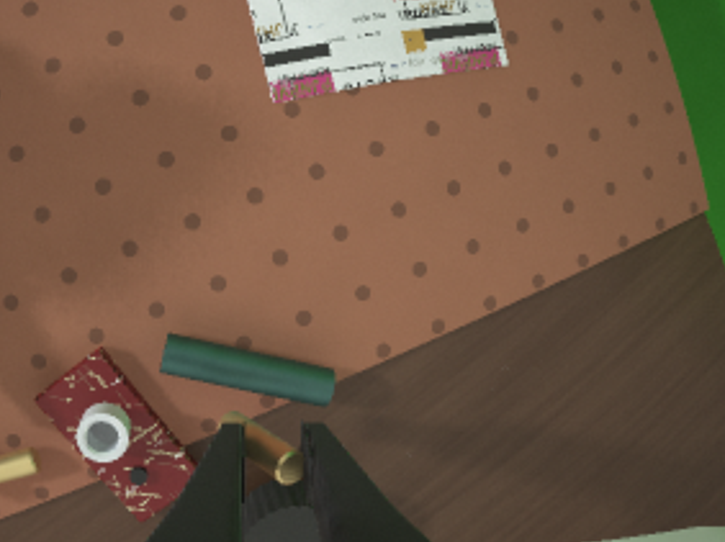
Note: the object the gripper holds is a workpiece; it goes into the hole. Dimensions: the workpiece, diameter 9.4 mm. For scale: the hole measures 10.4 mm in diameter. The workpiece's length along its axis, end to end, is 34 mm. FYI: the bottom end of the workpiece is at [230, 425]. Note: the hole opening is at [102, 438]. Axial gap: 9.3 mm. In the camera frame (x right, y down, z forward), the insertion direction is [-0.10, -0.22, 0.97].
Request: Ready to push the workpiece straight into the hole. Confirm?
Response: Not yet. Swing the workpiece's back end 22.8° left, pivoting on its tip. Move the workpiece 0.039 m left and 0.010 m away from the camera. Then push it straight in.
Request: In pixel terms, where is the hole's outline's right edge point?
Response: [118, 439]
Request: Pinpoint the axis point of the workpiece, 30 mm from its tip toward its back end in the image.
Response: [284, 463]
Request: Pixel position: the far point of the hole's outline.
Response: [102, 453]
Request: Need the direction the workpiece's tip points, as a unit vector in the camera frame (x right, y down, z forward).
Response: [-0.48, -0.22, 0.85]
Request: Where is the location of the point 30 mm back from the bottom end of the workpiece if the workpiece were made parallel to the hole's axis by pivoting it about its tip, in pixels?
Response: [240, 466]
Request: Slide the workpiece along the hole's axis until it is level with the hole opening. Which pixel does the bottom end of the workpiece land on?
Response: [228, 415]
